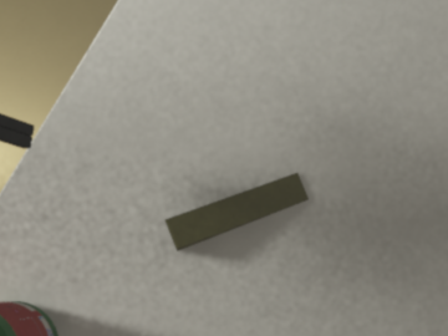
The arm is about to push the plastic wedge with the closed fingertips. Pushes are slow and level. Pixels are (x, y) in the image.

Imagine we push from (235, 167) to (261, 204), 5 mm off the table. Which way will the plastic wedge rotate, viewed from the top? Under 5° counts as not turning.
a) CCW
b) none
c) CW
c

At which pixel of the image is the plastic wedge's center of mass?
(220, 217)

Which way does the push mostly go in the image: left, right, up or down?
down
